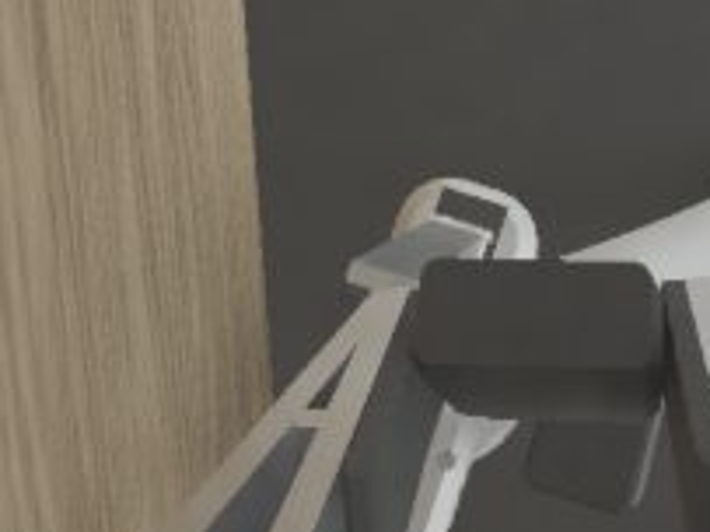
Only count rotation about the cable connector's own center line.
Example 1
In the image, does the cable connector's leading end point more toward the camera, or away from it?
away
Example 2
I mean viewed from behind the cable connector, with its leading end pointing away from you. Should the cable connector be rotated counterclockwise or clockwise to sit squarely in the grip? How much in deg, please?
counterclockwise, 4°
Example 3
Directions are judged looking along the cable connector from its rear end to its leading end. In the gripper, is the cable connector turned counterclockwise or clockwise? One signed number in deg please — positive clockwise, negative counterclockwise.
4
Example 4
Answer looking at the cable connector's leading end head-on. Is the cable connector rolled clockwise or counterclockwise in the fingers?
counterclockwise
